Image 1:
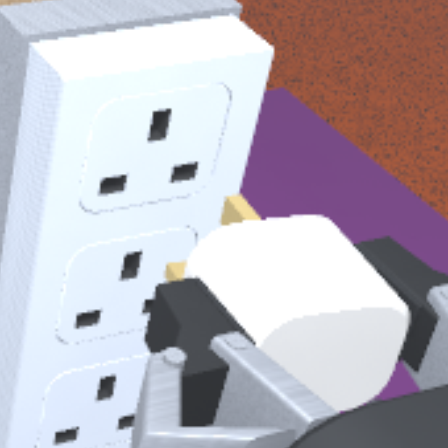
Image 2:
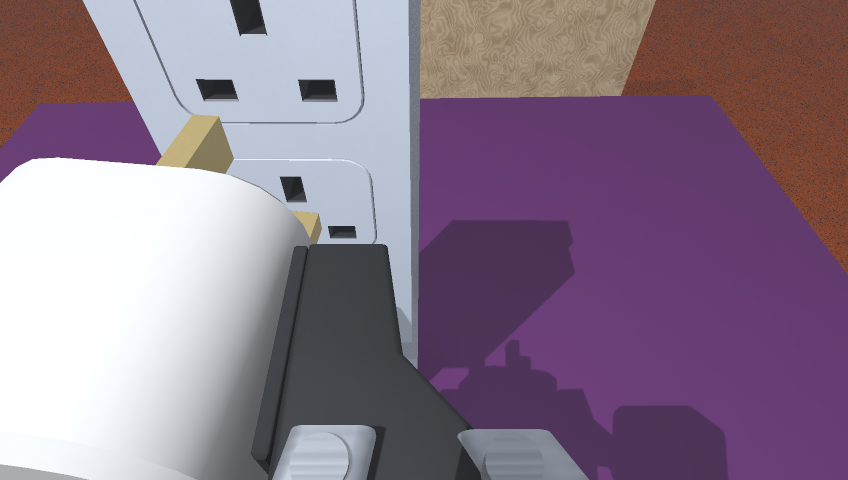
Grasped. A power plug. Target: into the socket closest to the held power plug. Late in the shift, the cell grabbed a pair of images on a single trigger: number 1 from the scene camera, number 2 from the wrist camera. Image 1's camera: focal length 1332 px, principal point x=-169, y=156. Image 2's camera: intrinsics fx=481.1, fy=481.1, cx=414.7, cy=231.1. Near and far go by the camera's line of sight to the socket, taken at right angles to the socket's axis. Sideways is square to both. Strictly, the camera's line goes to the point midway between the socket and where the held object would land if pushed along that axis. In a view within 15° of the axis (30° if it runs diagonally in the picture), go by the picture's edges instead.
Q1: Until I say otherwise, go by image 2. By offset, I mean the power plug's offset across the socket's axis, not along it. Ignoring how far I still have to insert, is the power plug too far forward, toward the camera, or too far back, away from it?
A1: It's too far back.
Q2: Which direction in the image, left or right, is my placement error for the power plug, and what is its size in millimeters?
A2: Right, 3.6 mm
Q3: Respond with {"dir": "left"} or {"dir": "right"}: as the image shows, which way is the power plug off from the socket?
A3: {"dir": "right"}
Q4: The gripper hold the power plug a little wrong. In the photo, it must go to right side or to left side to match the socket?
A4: Left side
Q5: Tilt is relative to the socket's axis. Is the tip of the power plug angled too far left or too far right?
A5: Too far right
